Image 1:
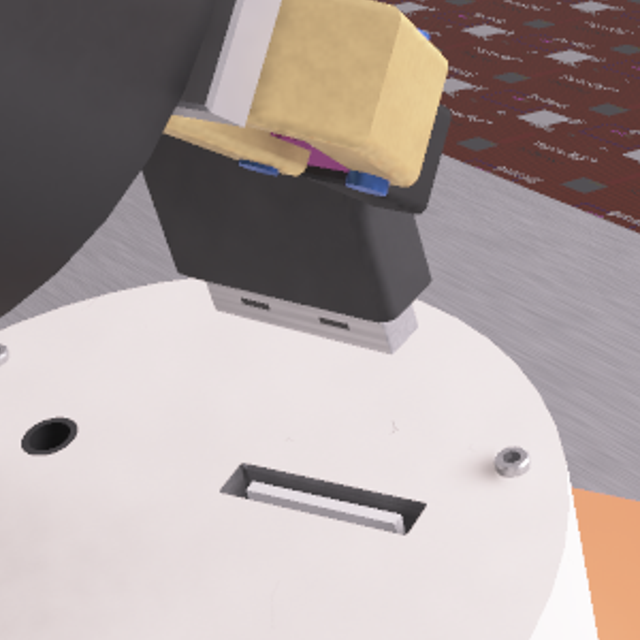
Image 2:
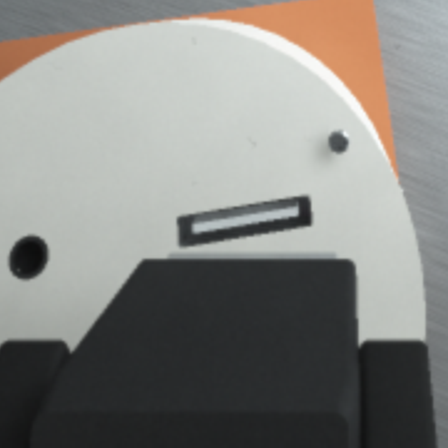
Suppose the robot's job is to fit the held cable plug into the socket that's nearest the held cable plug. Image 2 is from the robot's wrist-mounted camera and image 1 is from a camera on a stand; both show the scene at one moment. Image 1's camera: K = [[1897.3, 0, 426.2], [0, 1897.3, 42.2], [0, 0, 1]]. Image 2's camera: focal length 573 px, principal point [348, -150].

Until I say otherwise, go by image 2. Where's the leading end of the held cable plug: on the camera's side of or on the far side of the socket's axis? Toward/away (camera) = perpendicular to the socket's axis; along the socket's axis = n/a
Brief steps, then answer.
Image 2: leading end at [252, 271], socket at [245, 221]
Image 1: leading end at [314, 319], socket at [321, 497]
Let g be the gap along the axis, d the offset away from image 2's camera, and s the offset to the right in image 2
s ≈ 4.6 mm
In image 2 it looks 6.9 mm out along the axis: 0.32 g + 0.95 d - 0.04 s = 6.9
In image 1 it looks 23.0 mm out along the axis: 0.77 g - 0.28 d - 0.58 s = 23.0
Solving: g = 32.1 mm, d = -3.4 mm
Final answer: Camera's side
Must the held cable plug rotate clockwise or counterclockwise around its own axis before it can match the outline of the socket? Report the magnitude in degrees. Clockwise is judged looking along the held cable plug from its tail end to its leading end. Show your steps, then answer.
Across its leading end, its midline runs from [168, 271] to [337, 271]
Matched to the socket, that would run from [168, 284] to [336, 258]
So it's rolled about 8° clockwise
Final answer: Counterclockwise, 8 deg
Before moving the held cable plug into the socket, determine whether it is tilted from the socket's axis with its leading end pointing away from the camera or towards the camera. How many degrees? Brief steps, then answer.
If it were straight, the held cable plug would be seen about 22° from end-on
It's seen about 24° from end-on
Its tail end leans 24 - 22 = 2° away from the camera, so its leading end points towards the camera
Final answer: Towards, 2 deg
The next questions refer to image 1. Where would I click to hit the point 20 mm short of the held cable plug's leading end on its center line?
[276, 197]
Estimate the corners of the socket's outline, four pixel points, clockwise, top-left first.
[241, 462], [428, 503], [406, 536], [217, 492]
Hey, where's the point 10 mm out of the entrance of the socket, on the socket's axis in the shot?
[307, 444]
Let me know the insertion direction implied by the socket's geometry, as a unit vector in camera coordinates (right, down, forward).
[0.17, 0.87, 0.46]
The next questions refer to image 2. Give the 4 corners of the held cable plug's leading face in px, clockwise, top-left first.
[169, 252], [337, 252], [337, 291], [167, 291]
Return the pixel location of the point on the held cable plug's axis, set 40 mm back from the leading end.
[197, 436]
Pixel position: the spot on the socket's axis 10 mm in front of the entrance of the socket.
[239, 237]
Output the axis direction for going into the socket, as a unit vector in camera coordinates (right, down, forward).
[-0.05, 0.26, 0.97]
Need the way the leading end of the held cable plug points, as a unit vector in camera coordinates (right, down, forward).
[0.00, 0.23, 0.97]
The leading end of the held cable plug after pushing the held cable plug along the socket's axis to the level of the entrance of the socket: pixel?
[268, 211]
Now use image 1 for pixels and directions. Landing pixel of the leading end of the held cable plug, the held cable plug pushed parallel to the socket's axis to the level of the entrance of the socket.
[358, 499]
